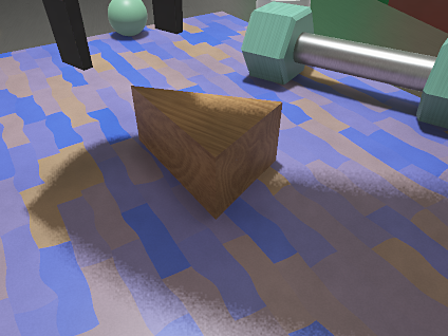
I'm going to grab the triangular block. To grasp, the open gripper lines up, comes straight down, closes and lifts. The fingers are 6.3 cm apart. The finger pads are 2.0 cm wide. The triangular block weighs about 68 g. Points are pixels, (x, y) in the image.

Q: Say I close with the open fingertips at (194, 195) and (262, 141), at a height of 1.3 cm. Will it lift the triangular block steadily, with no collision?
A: No
